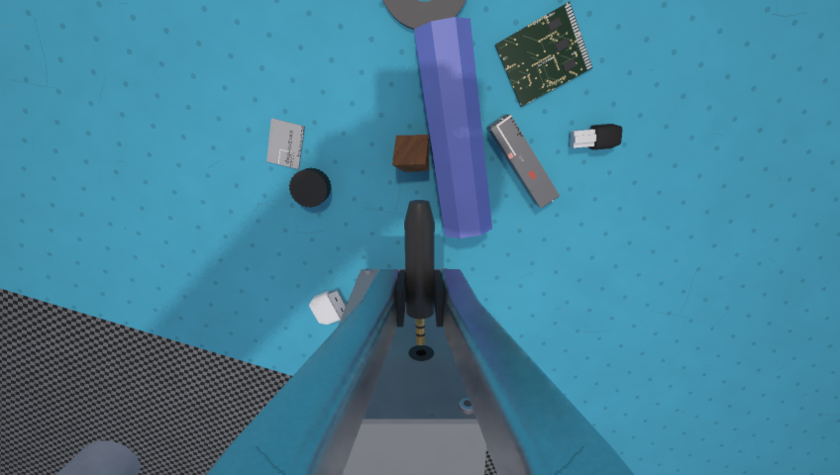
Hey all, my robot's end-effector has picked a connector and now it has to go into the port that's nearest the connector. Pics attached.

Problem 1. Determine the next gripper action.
It's lined up and straight, so guide it straight in.
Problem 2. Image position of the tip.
(420, 343)
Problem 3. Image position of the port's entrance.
(421, 352)
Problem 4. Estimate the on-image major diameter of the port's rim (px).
11 px
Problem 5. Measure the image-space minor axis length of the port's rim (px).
7 px
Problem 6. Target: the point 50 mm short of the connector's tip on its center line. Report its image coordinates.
(419, 218)
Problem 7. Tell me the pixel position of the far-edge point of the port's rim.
(421, 349)
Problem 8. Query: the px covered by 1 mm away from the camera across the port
1.6
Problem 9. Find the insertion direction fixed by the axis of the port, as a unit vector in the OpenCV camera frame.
[0.00, 0.95, 0.31]
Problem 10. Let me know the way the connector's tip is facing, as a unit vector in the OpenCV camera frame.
[0.01, 0.95, 0.31]
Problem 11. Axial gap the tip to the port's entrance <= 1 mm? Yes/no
no
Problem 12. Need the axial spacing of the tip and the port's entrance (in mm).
4.1 mm
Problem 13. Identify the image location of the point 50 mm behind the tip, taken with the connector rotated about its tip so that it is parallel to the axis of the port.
(420, 218)
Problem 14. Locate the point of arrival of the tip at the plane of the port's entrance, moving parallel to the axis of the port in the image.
(420, 352)
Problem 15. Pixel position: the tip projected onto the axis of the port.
(421, 343)
